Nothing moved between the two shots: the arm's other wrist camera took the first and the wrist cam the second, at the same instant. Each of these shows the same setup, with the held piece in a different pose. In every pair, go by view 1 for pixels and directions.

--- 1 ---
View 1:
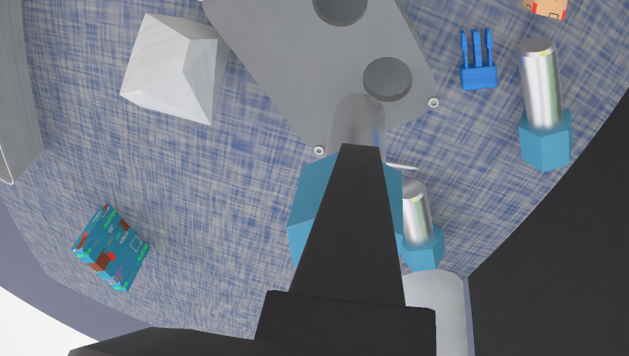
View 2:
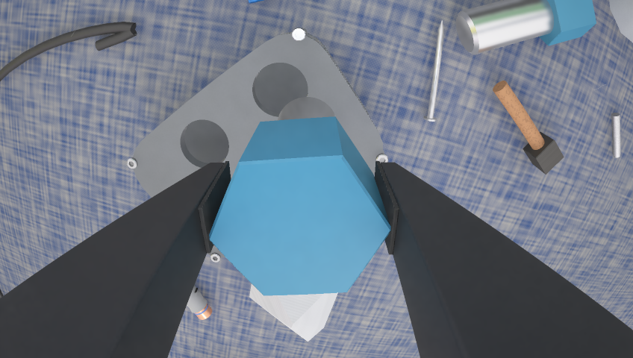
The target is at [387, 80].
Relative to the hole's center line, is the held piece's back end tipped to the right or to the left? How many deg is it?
0.0°
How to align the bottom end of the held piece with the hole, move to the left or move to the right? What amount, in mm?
Right, 12.8 mm
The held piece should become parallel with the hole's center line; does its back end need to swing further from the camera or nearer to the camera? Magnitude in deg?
0.0°

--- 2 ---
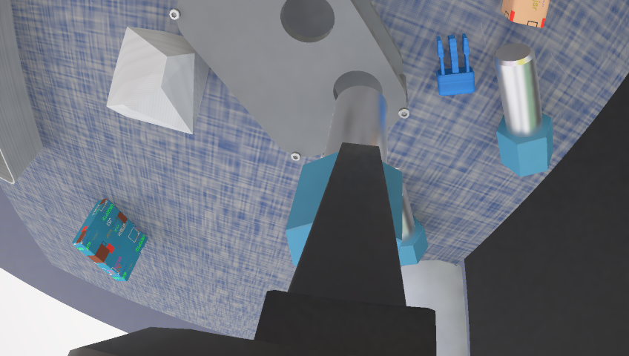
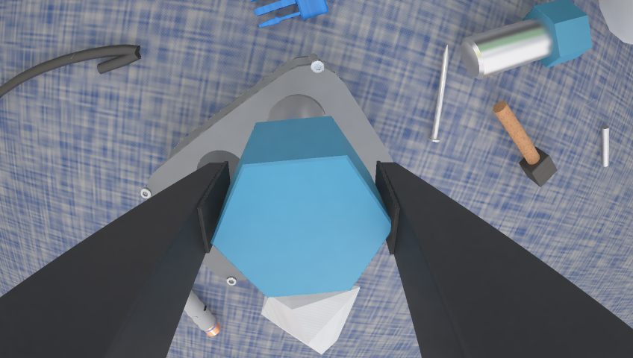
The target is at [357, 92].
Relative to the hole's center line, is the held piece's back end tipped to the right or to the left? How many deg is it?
Left, 0.2°
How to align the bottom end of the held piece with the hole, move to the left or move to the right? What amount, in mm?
Left, 2.6 mm
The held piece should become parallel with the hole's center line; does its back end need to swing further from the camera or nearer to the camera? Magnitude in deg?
Nearer, 0.3°
